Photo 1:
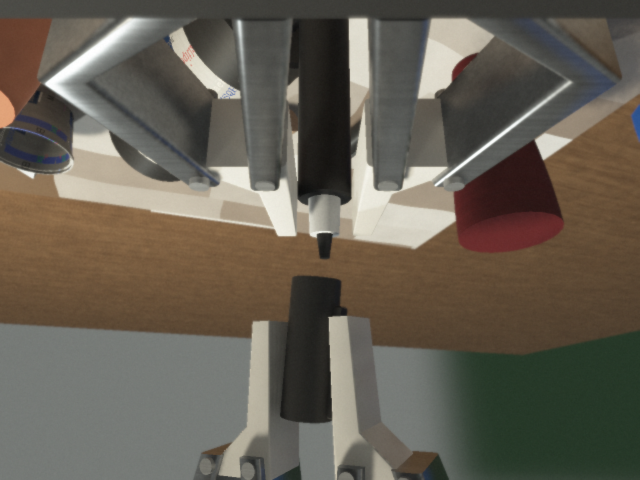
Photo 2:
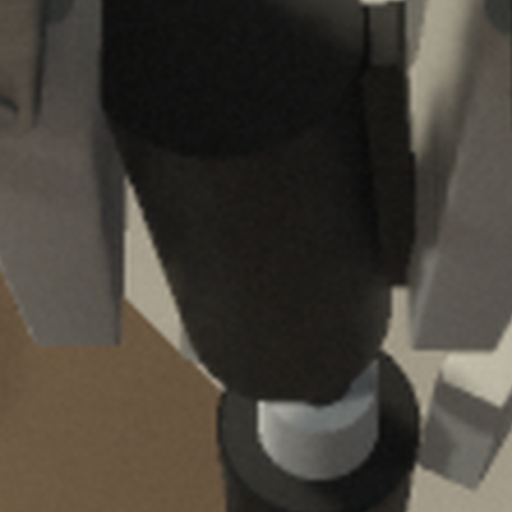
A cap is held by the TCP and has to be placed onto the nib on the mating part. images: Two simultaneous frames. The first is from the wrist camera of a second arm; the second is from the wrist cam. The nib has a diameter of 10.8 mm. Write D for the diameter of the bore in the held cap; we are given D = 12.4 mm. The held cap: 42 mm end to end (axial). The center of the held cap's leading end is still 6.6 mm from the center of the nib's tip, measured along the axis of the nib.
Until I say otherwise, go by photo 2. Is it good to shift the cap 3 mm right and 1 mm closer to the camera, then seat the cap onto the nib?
No. Swing the cap's back end 5° right, pivoting on its leading end. Then make that move, and push it straight on.
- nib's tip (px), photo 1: (324,258)
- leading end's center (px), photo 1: (316,278)
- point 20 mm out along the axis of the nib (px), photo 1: (324,321)
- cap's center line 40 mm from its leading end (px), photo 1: (307,409)
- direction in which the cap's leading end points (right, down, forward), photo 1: [0.07, -0.98, 0.20]
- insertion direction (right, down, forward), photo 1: [0.00, -0.97, 0.22]
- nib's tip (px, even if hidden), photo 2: (320,343)
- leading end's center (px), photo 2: (287,306)
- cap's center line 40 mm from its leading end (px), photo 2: (228,51)
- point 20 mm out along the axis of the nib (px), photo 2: (322,244)
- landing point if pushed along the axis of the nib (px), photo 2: (288,336)
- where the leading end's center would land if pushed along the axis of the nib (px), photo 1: (316,258)
